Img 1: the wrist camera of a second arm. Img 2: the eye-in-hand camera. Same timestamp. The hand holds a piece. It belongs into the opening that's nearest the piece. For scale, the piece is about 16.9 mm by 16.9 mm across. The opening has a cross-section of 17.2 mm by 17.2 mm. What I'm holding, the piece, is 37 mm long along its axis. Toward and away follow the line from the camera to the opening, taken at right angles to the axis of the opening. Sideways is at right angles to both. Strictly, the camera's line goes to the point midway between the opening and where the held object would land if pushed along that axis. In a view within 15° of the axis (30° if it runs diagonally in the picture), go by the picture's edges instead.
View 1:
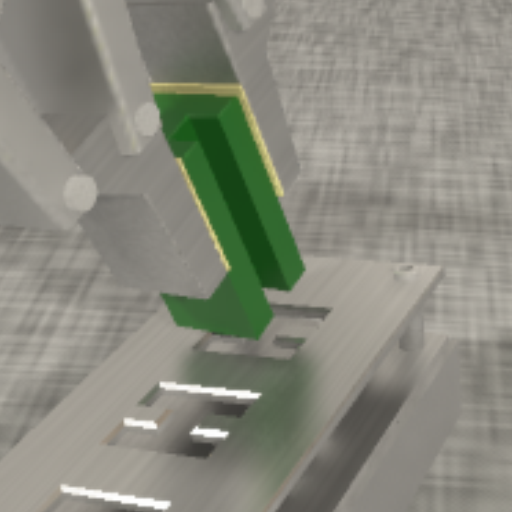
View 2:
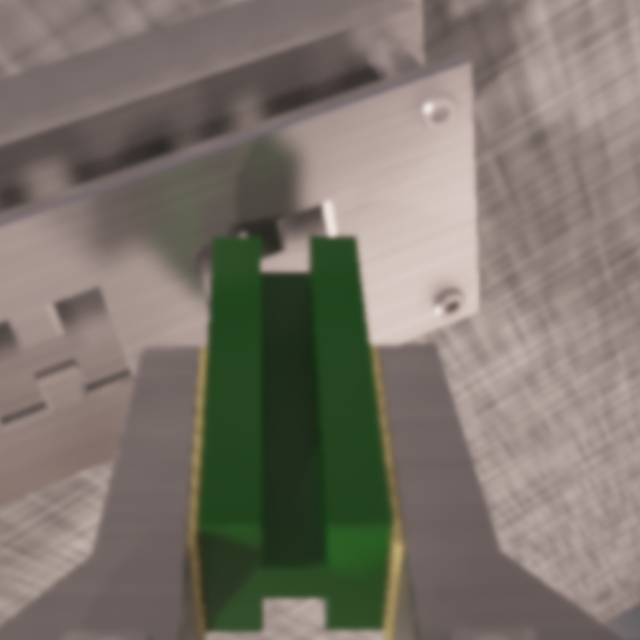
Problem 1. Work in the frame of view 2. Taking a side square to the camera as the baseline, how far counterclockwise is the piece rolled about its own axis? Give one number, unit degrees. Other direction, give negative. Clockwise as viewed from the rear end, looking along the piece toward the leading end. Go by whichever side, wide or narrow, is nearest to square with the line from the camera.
-1.2
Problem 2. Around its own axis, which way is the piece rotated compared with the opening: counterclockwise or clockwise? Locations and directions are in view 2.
Clockwise
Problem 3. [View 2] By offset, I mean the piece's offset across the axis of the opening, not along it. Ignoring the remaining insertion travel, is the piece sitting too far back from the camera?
No.
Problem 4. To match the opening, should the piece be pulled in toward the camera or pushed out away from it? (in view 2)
Pushed out
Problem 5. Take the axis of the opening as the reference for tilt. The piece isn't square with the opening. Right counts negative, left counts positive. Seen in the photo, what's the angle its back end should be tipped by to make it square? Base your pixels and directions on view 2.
-18.2°
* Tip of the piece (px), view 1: (241, 298)
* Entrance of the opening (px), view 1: (263, 328)
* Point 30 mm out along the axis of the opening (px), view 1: (238, 162)
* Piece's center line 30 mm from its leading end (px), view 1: (179, 161)
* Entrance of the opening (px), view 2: (272, 276)
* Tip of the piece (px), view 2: (284, 286)
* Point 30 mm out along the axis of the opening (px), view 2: (371, 471)
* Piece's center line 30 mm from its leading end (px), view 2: (292, 512)
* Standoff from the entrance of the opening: 5.3 mm
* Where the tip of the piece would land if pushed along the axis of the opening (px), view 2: (270, 258)
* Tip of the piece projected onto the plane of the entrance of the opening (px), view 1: (245, 326)
